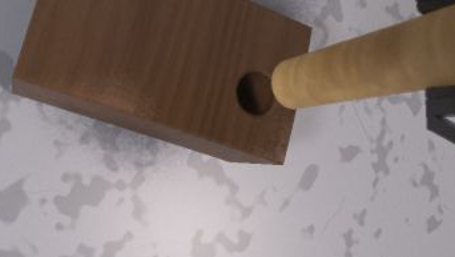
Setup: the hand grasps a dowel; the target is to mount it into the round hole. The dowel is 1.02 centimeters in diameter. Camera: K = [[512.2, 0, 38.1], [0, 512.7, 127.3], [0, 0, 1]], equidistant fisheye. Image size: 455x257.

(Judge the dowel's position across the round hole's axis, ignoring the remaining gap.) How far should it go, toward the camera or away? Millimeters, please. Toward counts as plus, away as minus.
-2 mm
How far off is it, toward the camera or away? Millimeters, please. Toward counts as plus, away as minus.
+2 mm
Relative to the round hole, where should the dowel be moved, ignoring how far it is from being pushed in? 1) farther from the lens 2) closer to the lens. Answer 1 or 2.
1
